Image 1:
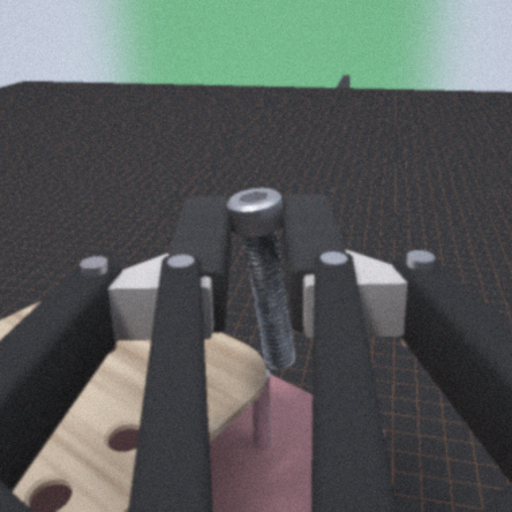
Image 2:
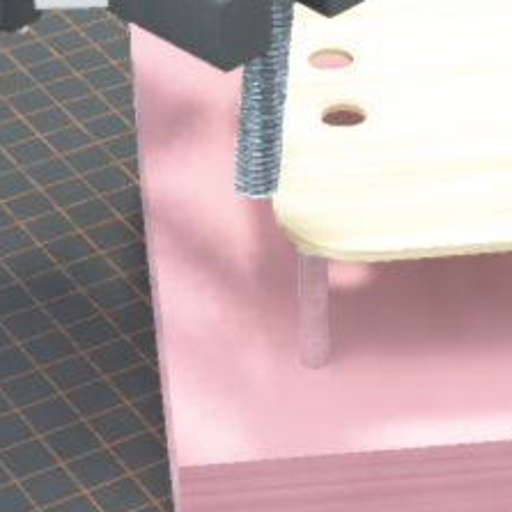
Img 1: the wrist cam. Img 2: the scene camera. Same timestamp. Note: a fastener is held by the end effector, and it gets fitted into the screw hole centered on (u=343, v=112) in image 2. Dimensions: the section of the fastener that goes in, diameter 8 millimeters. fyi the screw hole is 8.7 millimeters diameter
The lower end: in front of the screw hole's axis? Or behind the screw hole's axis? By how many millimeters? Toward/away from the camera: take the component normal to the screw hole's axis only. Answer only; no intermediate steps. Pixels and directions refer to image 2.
In front, 36.3 mm
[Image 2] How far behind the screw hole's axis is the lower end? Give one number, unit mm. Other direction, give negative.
-36.3
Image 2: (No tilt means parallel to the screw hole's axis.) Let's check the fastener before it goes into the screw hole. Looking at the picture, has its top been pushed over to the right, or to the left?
Right
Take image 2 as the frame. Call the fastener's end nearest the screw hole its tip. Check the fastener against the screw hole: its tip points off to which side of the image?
Left
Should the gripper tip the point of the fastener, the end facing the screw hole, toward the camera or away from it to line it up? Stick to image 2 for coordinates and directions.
Away from it
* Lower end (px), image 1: (280, 360)
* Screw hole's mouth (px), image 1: (126, 435)
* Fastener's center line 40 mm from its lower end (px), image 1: (256, 214)
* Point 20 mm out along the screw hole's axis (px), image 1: (117, 362)
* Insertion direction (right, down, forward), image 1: [0.02, 0.94, 0.34]
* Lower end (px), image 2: (255, 188)
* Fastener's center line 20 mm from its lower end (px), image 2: (264, 79)
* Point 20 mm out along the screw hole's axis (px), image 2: (342, 14)
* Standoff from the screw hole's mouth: 8.2 mm
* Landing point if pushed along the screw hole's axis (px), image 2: (257, 229)
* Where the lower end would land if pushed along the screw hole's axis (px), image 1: (280, 387)
